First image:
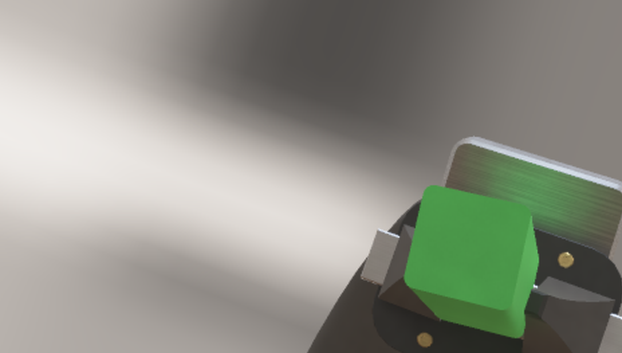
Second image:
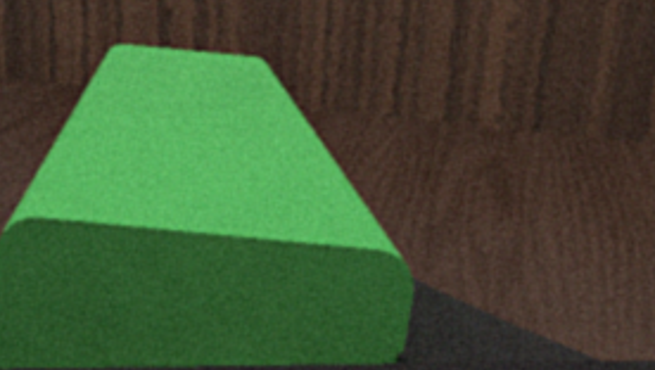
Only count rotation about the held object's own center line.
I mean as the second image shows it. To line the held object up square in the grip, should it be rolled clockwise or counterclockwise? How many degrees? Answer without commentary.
Counterclockwise, 7°
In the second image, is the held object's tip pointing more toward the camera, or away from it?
Away
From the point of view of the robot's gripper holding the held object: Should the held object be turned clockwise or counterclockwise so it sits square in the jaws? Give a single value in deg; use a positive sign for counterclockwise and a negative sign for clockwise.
7
